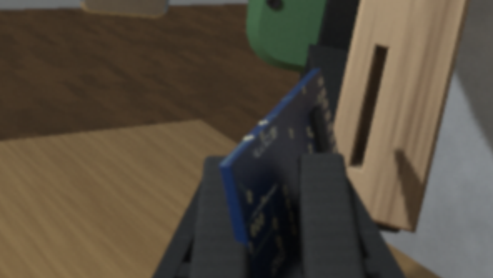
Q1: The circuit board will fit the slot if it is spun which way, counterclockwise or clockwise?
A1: clockwise

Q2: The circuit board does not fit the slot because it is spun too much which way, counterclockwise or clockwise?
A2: counterclockwise

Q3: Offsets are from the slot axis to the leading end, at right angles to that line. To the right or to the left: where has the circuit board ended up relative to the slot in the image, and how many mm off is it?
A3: To the left, 4 mm

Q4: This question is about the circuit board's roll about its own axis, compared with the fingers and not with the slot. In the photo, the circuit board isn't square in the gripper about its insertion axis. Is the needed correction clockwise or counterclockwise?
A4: Clockwise

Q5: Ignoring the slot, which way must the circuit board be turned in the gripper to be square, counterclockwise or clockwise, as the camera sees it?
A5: It must be turned clockwise in the gripper.
